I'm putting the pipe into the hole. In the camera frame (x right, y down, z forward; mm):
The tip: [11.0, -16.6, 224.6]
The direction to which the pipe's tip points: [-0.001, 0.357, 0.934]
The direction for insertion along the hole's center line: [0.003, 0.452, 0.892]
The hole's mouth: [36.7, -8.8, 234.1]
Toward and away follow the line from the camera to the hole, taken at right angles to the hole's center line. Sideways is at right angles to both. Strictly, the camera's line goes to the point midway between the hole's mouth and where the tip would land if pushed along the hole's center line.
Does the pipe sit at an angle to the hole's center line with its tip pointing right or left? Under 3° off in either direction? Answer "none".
none
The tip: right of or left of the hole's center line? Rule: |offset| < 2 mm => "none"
left
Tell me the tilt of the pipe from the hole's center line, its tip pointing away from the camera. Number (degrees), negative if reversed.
6
